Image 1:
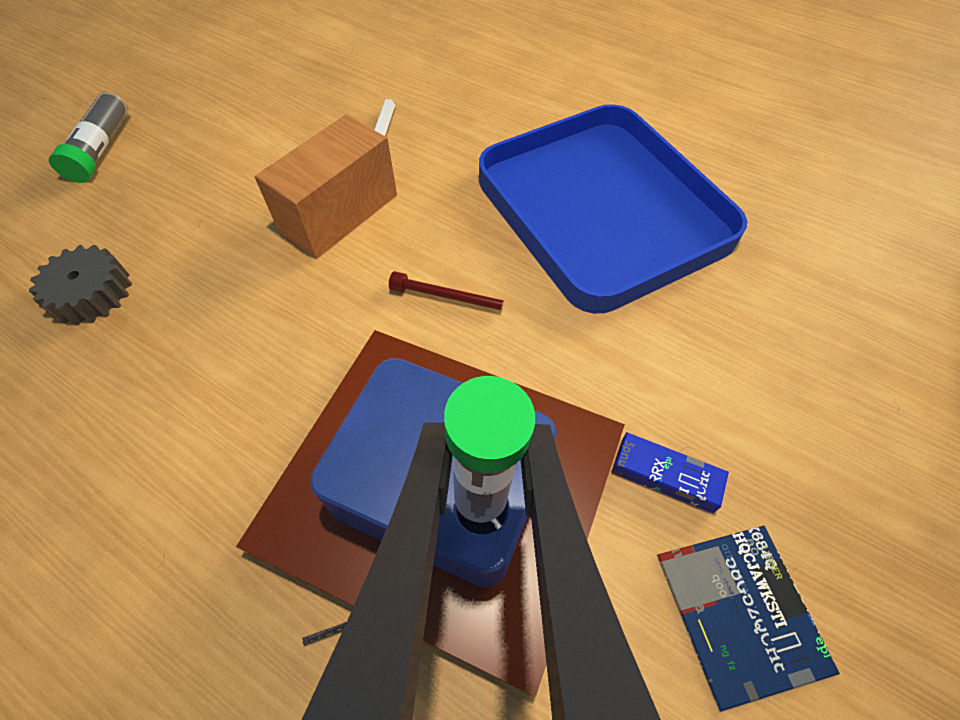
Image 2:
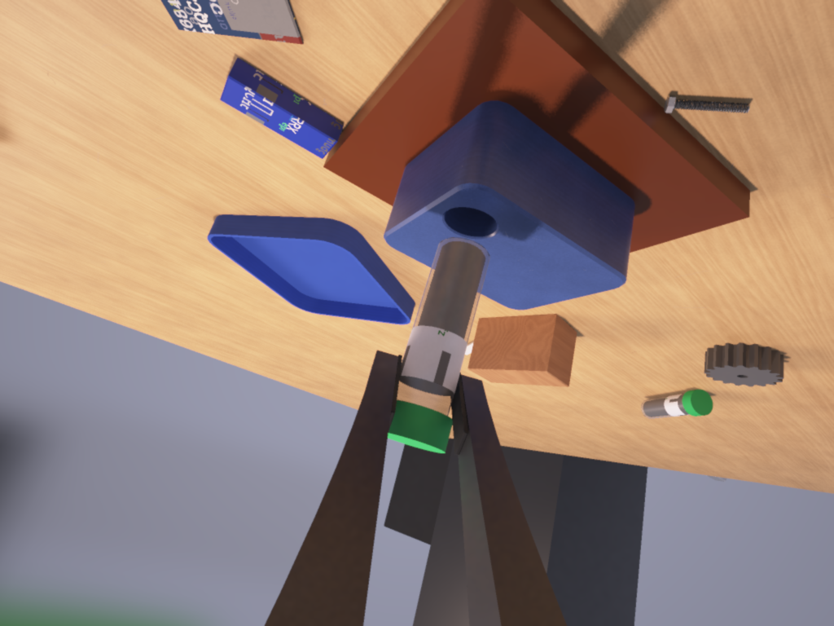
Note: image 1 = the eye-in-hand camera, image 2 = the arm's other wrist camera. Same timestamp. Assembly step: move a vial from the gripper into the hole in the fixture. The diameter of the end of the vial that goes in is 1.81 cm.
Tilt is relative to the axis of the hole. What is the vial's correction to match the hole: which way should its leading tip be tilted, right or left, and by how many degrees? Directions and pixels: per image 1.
Right, 2 degrees

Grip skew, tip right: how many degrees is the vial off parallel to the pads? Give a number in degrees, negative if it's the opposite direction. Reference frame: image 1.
-2

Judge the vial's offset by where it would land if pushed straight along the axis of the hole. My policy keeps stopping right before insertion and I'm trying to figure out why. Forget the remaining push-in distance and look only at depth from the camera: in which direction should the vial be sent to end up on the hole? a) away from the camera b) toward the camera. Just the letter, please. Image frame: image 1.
b

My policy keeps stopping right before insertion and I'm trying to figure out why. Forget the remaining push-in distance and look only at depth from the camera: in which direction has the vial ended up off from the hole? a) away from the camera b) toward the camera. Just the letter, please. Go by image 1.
a
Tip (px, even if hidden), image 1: (480, 496)
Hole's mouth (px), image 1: (482, 507)
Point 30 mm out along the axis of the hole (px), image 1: (482, 480)
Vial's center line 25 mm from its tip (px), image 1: (483, 472)
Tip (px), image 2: (464, 250)
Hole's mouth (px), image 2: (470, 223)
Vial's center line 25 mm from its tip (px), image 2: (445, 316)
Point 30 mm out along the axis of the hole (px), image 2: (450, 302)
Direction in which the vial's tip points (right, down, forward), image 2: [0.28, -0.90, 0.34]
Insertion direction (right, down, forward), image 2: [0.25, -0.91, 0.34]
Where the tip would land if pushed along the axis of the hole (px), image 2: (470, 225)
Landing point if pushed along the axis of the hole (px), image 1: (480, 504)

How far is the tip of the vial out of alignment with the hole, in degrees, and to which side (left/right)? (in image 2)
2 degrees, right

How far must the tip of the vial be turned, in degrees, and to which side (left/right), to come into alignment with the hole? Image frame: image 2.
2 degrees, left
